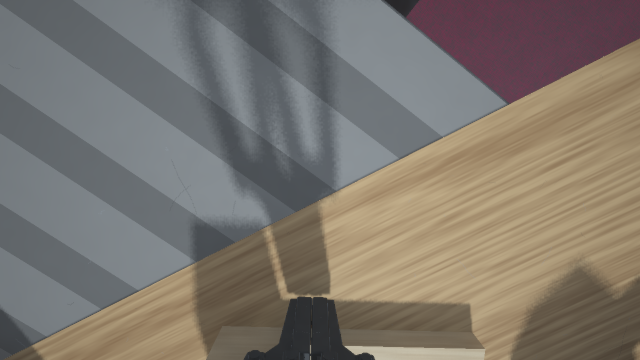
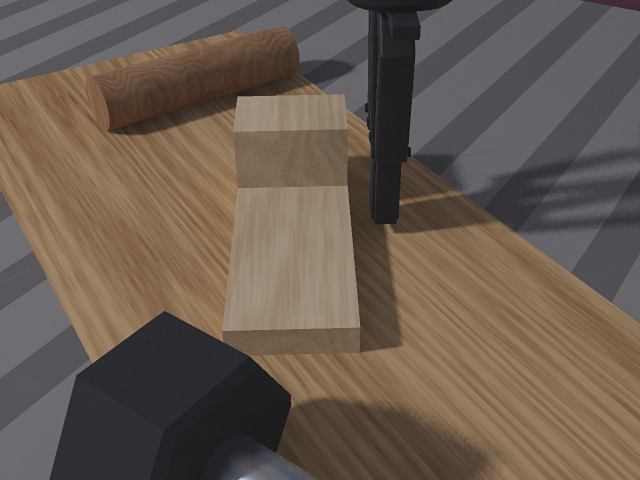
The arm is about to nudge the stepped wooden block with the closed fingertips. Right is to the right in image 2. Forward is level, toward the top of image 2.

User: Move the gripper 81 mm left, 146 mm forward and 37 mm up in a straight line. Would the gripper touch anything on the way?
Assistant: Yes.
